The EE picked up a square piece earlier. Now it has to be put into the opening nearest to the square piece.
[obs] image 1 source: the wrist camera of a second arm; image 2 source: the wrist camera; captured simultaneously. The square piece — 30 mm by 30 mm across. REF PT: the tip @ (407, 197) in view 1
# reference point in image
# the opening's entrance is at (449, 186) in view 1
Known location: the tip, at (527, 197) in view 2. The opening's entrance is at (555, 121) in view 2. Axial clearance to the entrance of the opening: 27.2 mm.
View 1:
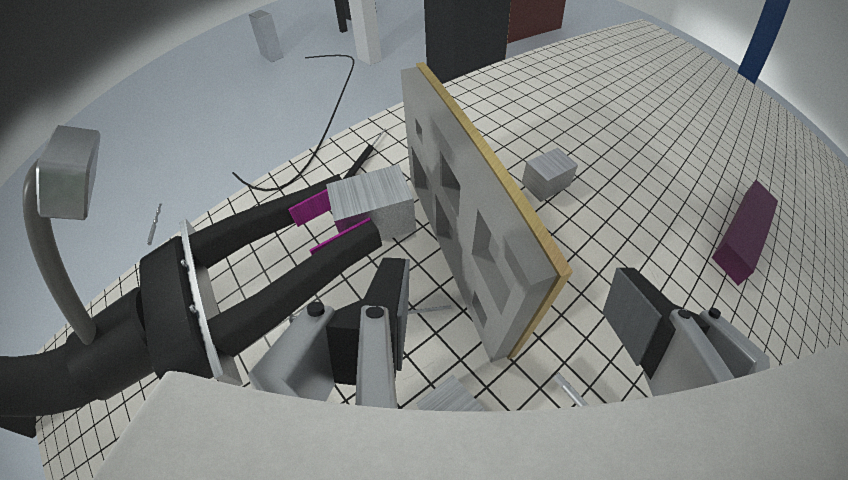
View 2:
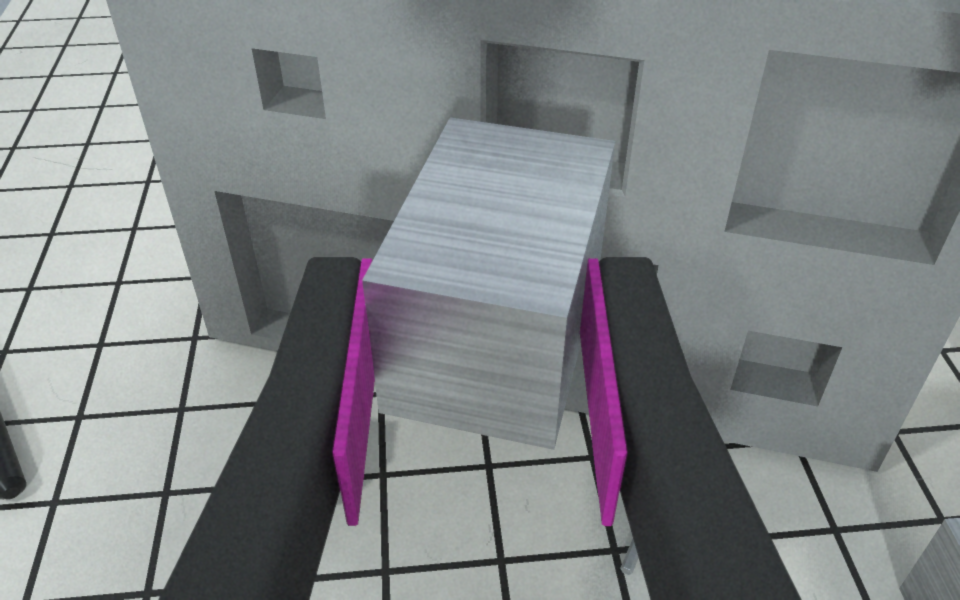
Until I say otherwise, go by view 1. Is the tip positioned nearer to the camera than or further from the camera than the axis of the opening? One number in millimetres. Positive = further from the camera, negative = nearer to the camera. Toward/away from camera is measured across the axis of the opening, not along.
0.0

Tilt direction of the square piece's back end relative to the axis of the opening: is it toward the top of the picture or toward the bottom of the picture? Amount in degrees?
0 deg

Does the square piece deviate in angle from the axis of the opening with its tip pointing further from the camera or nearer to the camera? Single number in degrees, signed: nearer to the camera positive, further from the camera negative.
0
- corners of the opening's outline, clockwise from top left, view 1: (440, 152), (459, 185), (457, 219), (440, 186)
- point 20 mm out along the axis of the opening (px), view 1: (418, 194)
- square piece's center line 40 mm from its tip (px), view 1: (344, 215)
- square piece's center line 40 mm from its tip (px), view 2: (472, 345)
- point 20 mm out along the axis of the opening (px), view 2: (535, 175)
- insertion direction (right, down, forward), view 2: [0.26, -0.67, 0.70]
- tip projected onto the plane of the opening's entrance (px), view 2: (555, 121)
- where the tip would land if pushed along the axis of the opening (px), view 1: (449, 186)

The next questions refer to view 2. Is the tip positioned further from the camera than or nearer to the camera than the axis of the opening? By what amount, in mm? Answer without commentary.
0.0 mm
